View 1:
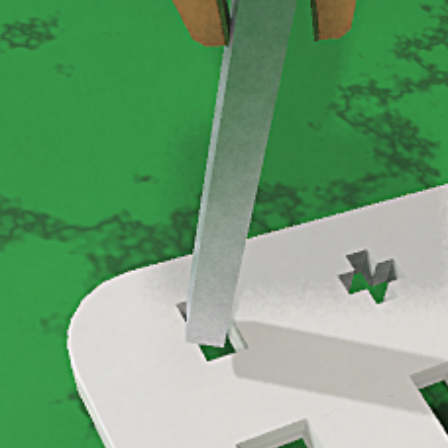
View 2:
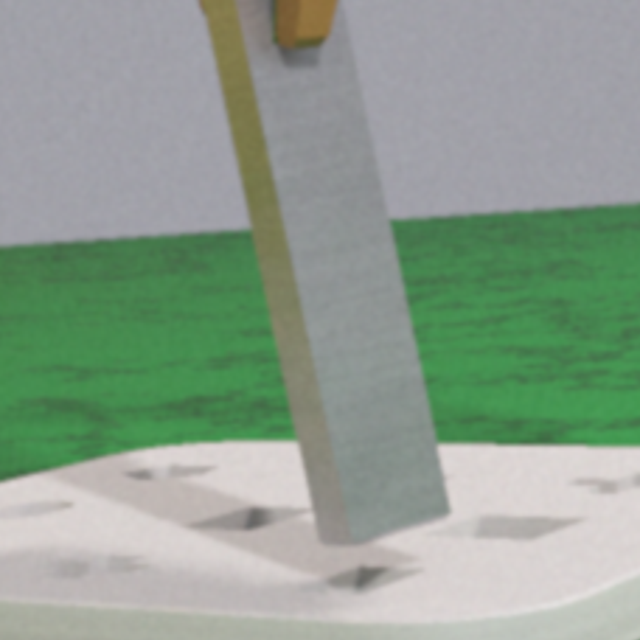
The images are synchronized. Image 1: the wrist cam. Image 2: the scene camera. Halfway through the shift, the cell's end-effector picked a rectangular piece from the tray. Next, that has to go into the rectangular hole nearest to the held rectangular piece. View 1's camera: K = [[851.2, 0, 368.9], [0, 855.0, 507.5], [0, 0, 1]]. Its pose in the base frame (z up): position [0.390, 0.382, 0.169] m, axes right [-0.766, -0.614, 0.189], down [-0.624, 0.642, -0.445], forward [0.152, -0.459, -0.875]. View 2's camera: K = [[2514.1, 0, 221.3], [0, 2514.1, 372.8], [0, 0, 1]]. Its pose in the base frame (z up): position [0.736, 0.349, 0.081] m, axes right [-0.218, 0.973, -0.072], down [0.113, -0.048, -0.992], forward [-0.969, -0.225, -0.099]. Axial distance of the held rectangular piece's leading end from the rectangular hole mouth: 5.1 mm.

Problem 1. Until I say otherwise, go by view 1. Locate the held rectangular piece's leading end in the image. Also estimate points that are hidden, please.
(204, 321)
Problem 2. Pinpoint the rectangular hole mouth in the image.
(212, 326)
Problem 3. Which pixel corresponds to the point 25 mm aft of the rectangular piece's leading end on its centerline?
(223, 217)
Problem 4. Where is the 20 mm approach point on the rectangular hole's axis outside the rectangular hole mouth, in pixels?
(215, 255)
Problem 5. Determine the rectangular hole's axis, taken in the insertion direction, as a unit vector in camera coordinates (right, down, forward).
[-0.19, 0.44, 0.88]
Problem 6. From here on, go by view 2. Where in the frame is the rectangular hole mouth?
(360, 580)
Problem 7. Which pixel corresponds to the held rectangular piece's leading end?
(386, 532)
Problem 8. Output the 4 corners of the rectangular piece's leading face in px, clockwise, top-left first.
(327, 545), (416, 519), (445, 519), (355, 546)
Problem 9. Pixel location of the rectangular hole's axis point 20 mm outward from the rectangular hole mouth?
(348, 402)
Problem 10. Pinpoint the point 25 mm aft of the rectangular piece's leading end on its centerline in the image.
(339, 313)
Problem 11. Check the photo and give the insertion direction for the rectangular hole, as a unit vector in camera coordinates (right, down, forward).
[0.07, 0.99, 0.10]
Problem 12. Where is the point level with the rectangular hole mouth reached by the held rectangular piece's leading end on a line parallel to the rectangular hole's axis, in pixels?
(389, 577)
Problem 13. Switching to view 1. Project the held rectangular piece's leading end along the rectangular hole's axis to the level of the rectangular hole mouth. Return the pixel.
(204, 337)
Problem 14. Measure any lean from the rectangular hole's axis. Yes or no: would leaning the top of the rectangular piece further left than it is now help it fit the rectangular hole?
yes
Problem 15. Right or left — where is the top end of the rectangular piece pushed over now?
It is pushed over to the right.
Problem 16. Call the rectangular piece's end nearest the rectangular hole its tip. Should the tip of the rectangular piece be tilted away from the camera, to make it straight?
Yes
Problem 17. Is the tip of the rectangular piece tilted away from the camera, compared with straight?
No
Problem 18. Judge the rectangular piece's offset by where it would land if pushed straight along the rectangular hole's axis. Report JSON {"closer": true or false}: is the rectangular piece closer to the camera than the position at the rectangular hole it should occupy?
{"closer": true}
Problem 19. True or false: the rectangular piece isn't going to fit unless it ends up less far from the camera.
False
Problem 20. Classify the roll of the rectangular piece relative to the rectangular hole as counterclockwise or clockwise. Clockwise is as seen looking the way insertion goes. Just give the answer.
clockwise
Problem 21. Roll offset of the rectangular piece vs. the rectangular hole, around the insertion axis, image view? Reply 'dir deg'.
cw 26
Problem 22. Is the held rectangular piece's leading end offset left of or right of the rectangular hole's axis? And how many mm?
1.4 mm left
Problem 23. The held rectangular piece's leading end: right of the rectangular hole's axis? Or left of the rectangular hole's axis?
left
